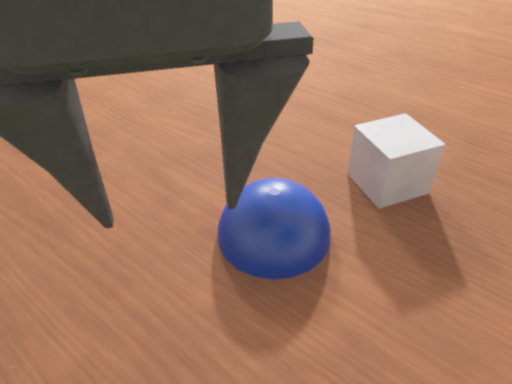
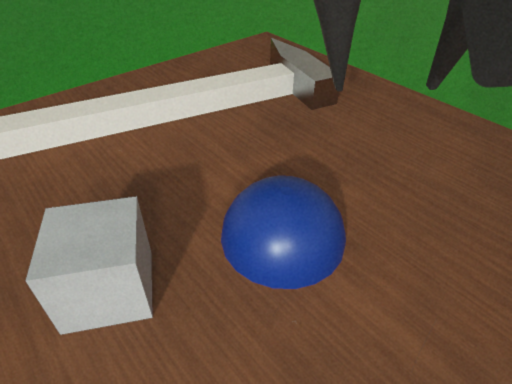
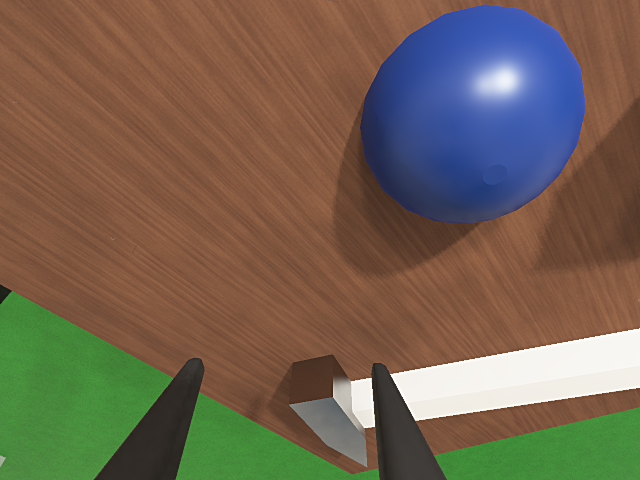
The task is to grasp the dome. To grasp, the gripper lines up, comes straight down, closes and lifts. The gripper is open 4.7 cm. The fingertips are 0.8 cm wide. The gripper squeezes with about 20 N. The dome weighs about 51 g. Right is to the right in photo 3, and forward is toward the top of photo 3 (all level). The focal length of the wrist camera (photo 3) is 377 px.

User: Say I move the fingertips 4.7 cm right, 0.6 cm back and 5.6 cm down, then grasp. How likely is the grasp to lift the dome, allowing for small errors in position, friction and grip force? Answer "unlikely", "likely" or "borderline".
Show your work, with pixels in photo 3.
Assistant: Open fingertips: (359, 250) and (478, 253)
Their height above the table: 1.2 cm
Way in: clear.
Between the pads: nothing. They close 1.3 cm to the side of it.
Answer: unlikely

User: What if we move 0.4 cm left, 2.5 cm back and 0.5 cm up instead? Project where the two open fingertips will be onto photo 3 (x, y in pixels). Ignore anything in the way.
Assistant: (203, 421) and (354, 426)

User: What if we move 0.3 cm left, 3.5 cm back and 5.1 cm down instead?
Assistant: (242, 303) and (348, 305)

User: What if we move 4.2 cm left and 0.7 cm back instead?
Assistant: (63, 373) and (223, 377)

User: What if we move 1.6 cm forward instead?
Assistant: (190, 330) and (377, 334)

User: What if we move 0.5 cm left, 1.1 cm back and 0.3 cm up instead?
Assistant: (190, 392) and (351, 397)

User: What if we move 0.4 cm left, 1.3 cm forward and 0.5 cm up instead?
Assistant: (172, 352) and (363, 357)
